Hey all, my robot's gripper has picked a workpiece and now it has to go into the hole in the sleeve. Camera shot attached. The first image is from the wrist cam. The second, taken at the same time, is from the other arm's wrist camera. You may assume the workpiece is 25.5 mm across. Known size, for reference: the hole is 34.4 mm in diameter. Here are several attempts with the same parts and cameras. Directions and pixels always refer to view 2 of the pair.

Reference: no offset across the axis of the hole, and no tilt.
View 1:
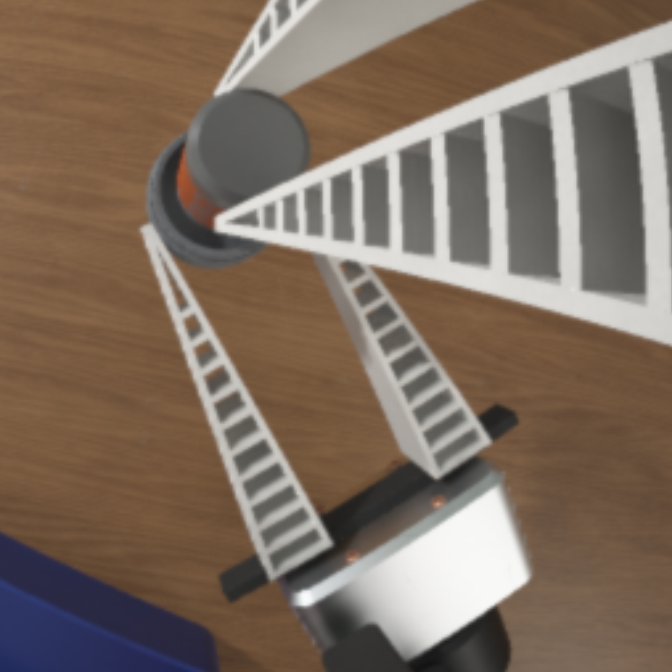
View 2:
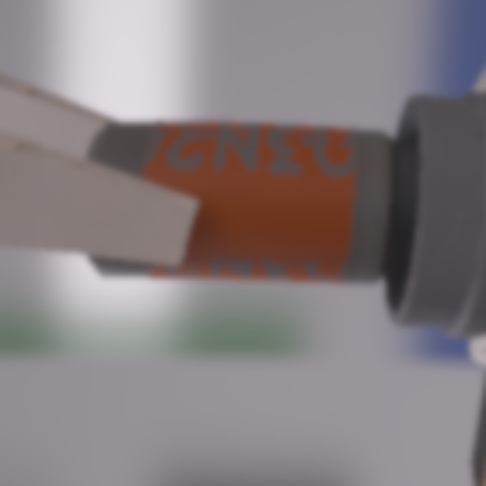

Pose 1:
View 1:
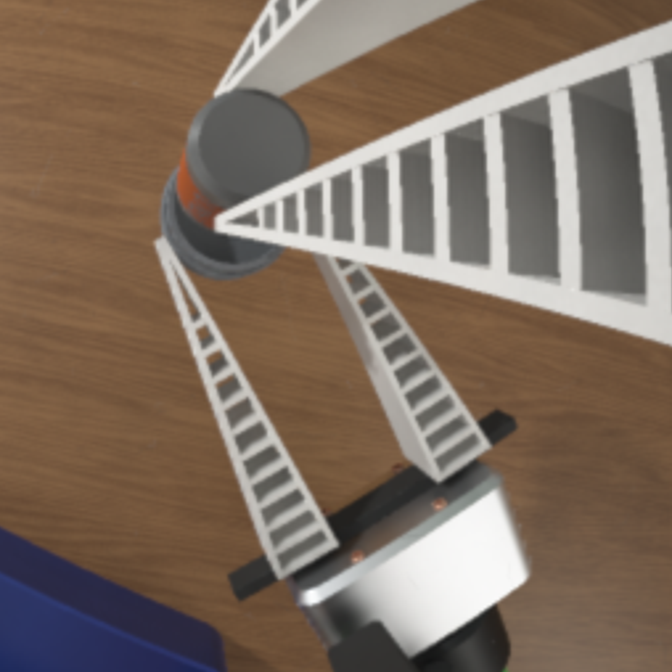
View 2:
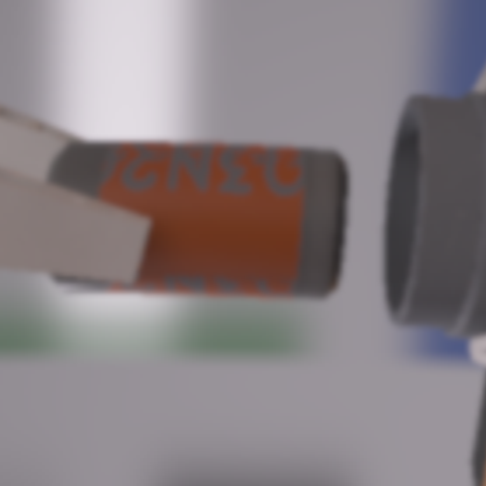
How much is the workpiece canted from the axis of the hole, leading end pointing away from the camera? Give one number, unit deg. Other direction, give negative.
0.1
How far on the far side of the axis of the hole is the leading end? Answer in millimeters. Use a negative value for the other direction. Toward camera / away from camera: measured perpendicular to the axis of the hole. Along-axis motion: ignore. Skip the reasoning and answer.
4
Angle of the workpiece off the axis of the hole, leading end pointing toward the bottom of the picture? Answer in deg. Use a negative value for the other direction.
0.5
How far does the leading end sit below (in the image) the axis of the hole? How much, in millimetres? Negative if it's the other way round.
3

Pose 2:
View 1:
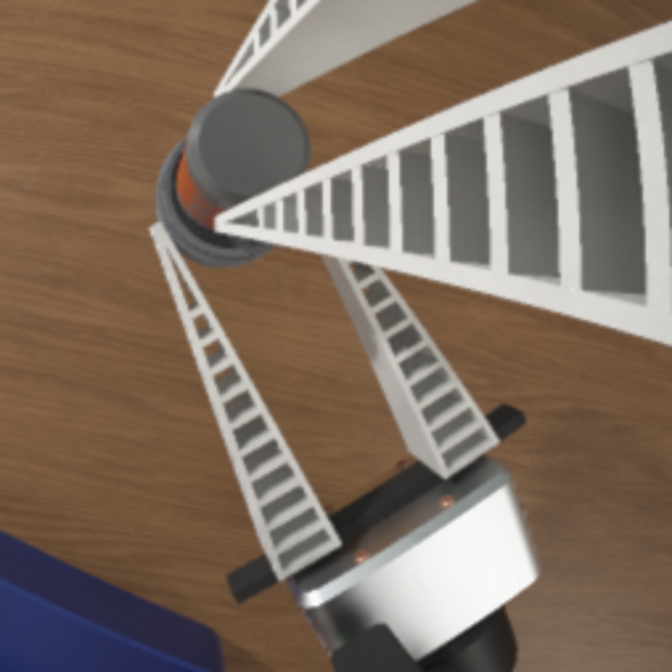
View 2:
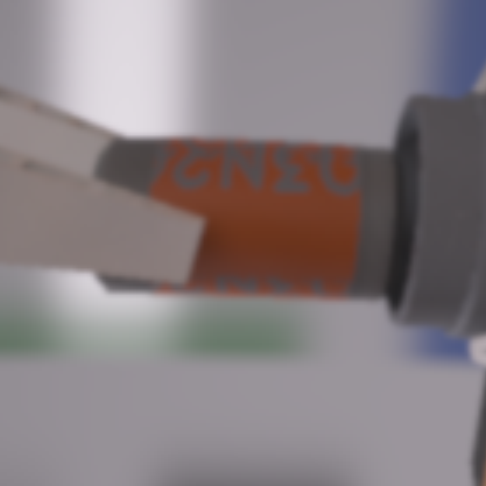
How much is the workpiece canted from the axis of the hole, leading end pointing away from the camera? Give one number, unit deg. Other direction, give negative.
0.2
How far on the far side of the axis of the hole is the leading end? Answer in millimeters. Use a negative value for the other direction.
1
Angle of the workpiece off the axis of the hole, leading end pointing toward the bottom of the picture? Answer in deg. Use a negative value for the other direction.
0.1
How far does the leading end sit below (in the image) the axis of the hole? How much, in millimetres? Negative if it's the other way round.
3

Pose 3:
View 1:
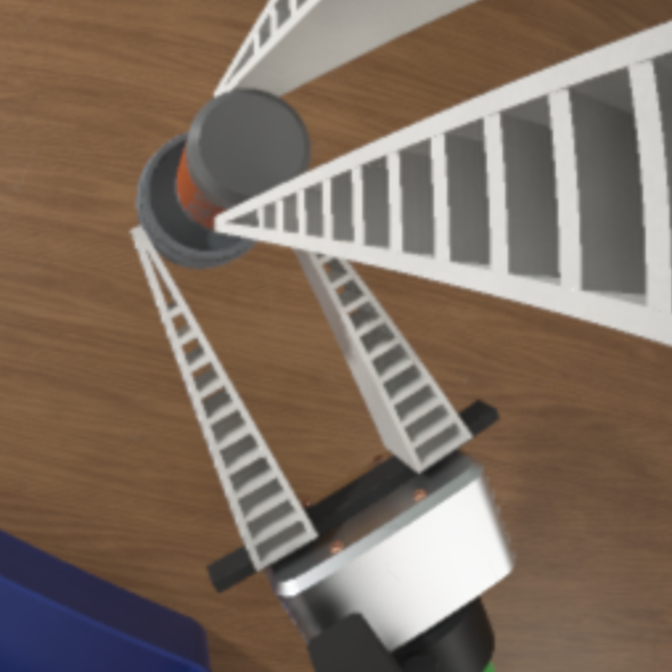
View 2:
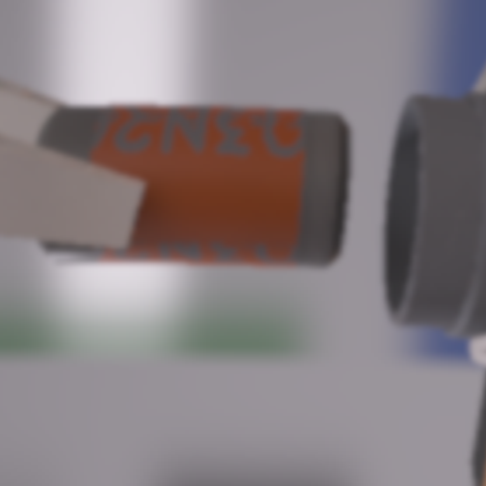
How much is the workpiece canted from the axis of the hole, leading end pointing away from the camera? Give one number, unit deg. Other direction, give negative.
-0.2
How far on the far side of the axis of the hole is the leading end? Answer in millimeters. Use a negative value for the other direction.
-1
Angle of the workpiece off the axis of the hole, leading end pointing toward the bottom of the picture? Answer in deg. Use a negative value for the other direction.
0.0
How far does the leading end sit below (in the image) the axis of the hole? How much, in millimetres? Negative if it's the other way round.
-2
